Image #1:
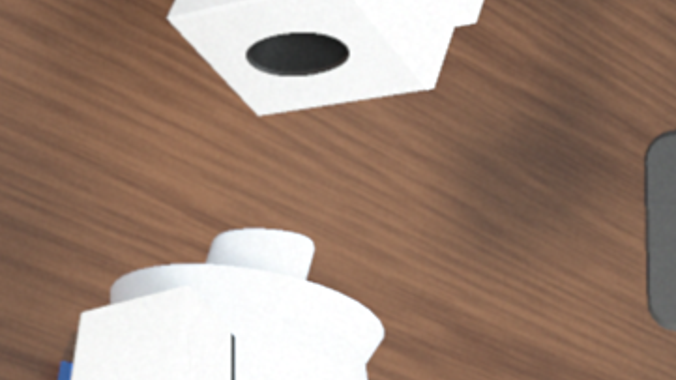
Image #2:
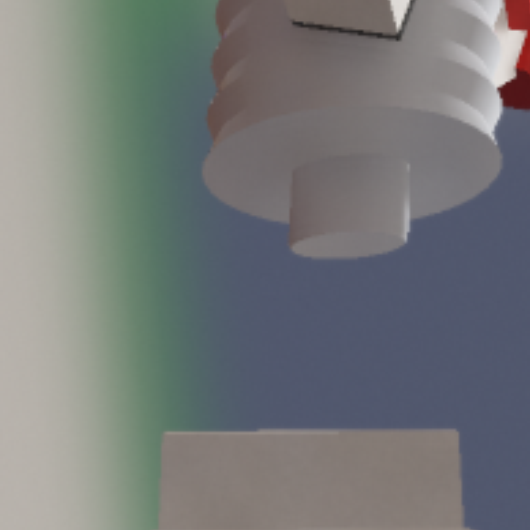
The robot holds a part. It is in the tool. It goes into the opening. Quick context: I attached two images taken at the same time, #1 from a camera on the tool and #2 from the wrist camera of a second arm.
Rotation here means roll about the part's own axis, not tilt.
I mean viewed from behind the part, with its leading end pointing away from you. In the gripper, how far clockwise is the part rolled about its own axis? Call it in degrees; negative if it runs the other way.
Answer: 0
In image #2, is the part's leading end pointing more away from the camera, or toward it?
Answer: Toward
